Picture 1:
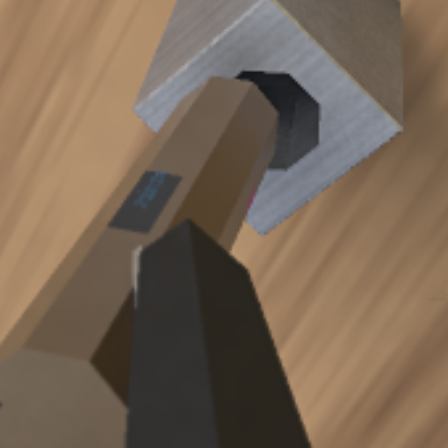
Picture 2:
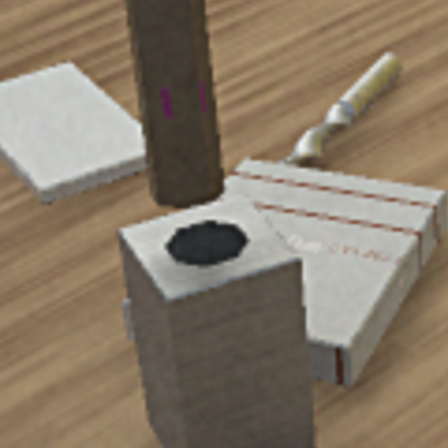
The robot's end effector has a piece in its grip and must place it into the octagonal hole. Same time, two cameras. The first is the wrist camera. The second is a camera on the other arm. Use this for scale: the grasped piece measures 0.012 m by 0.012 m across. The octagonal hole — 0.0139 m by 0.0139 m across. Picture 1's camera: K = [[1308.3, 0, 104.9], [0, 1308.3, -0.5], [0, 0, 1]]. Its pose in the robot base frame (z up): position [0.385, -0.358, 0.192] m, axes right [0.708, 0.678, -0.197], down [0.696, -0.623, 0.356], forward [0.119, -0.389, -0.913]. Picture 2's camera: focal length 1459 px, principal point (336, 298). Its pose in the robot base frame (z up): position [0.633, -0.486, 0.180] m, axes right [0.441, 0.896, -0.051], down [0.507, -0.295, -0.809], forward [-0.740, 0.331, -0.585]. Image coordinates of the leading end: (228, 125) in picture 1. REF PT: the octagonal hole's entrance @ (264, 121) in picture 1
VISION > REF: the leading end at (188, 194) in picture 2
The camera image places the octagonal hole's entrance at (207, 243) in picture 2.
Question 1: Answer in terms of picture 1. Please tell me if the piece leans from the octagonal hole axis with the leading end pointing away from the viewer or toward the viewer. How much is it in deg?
Away, 8 deg
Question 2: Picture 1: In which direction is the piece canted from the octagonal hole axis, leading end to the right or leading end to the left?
Right
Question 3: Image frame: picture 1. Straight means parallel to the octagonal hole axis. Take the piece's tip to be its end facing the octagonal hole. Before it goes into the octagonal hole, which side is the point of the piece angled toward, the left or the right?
It's angled toward the right.
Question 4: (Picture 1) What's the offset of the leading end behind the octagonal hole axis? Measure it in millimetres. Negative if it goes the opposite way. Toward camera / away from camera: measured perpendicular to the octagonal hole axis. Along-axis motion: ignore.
-2
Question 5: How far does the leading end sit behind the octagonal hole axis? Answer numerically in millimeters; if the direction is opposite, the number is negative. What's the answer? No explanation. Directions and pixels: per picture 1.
-2
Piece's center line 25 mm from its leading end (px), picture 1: (186, 197)
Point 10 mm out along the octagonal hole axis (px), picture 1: (257, 157)
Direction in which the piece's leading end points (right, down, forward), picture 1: [0.26, -0.21, 0.94]
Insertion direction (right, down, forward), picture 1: [0.20, -0.36, 0.91]
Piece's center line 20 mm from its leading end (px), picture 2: (174, 83)
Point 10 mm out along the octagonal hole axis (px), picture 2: (201, 194)
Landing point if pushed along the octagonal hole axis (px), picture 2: (192, 231)
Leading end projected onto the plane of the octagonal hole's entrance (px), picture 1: (234, 99)
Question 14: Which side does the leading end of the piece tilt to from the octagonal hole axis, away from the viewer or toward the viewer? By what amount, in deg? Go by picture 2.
Toward, 9 deg
